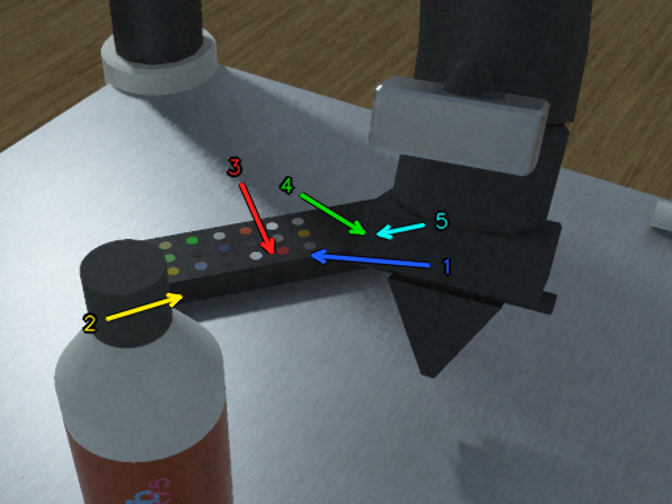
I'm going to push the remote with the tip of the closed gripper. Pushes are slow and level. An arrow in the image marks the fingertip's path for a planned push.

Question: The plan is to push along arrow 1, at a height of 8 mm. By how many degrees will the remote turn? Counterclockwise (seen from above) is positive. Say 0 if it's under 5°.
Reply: 18
